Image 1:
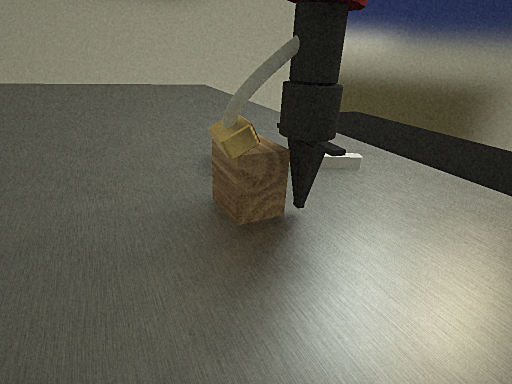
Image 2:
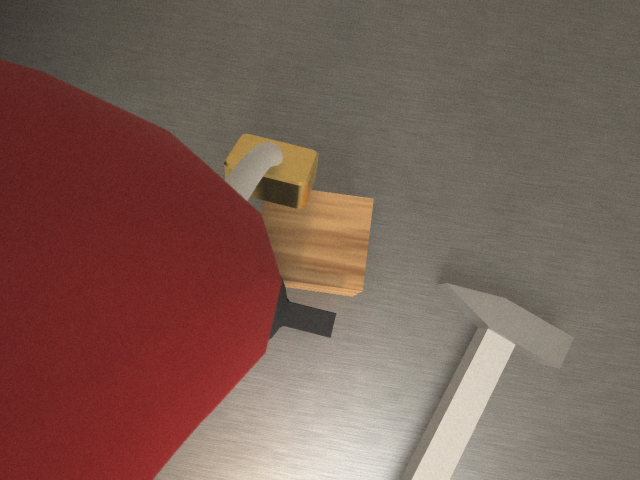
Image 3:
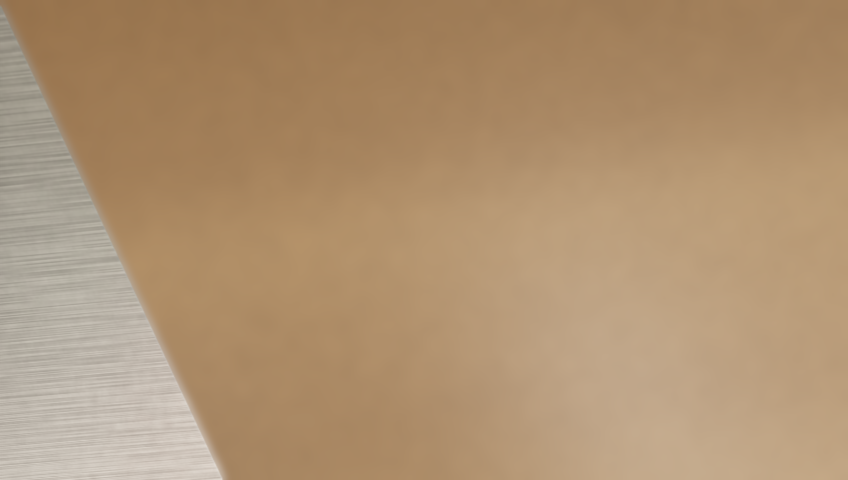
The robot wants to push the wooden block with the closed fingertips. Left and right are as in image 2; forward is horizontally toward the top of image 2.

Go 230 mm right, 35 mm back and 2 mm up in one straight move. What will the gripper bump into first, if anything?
The hammer
